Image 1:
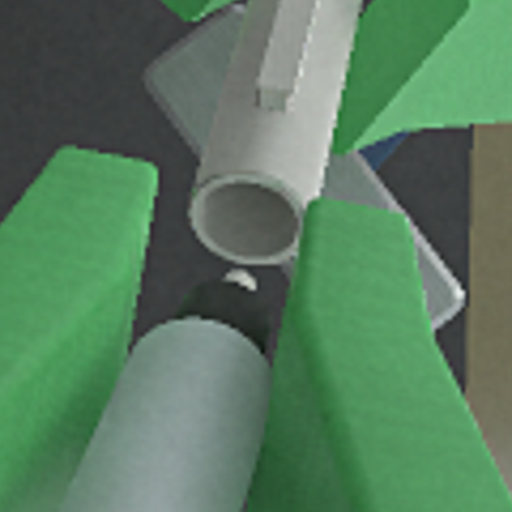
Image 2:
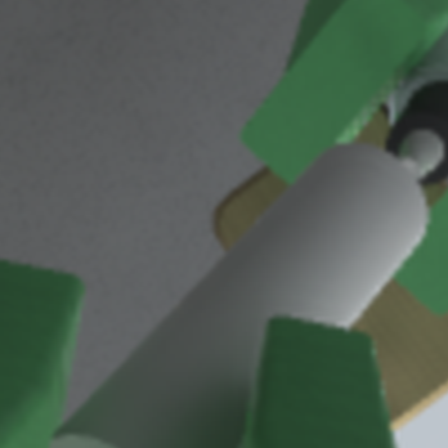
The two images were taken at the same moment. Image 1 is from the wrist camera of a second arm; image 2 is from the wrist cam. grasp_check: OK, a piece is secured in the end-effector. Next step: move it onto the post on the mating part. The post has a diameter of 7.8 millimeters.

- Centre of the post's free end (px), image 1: (238, 283)
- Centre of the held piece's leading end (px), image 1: (249, 220)
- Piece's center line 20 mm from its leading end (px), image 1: (284, 81)
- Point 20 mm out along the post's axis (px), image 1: (277, 181)
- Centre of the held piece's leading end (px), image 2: (368, 199)
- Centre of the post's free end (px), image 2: (407, 171)
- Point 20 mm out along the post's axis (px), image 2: (353, 248)
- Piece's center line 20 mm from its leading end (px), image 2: (254, 328)
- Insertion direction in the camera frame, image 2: [0.28, -0.36, 0.89]
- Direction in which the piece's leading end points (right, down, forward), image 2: [0.46, -0.51, 0.73]
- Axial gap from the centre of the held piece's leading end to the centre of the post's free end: 17 mm
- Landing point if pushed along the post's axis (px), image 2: (413, 137)
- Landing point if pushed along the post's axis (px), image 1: (213, 310)
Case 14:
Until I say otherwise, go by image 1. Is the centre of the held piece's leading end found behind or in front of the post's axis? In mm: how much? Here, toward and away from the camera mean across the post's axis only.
3 mm behind
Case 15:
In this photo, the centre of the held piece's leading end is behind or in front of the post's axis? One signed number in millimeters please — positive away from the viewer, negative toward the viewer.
3
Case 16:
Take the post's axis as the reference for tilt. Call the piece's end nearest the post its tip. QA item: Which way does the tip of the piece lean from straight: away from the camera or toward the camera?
The tip leans 16° away from the camera.
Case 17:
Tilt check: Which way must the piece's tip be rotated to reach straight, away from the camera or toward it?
The tip must be rotated 16° toward the camera.
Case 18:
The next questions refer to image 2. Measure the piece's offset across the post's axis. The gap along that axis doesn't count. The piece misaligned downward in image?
No
